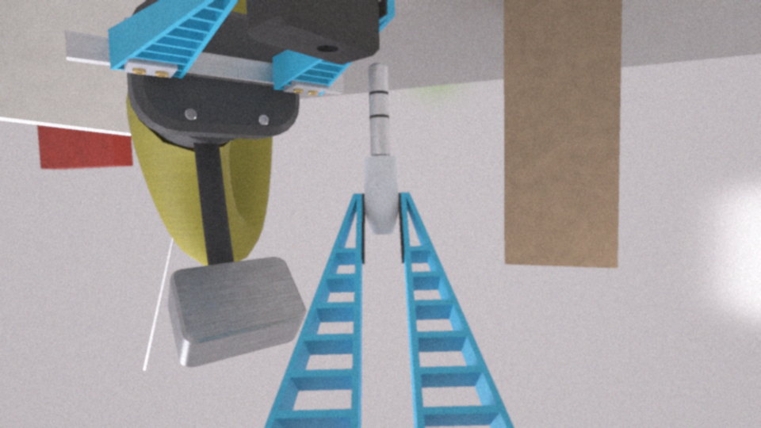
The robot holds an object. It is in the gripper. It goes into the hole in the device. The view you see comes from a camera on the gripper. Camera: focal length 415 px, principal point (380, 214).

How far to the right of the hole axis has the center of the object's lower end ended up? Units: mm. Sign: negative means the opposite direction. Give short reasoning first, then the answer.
Tip at (377, 64), hole at (327, 48)
Gap along the axis ≈ 2.1 mm
Pushed straight in, it lands at (377, 58)
Its miss has a component of 49.9 px right
Scale that way ≈ 3.22 px/mm
Offset = 49.9 / 3.22 = 15.5 mm
Final answer: 15.5
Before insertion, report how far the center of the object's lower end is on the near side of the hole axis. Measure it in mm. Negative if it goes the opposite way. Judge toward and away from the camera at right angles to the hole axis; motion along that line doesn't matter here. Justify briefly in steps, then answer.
Tip at (377, 64), hole at (327, 48)
Gap along the axis ≈ 2.1 mm
Pushed straight in, it lands at (377, 58)
Its miss has a component of 9.9 px to the far side
Scale that way ≈ 1.02 px/mm
Offset = 9.9 / 1.02 = 9.7 mm
Final answer: -9.7
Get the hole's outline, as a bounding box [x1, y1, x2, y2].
[316, 44, 338, 52]
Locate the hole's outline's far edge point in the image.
(328, 52)
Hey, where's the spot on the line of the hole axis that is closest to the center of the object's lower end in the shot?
(327, 55)
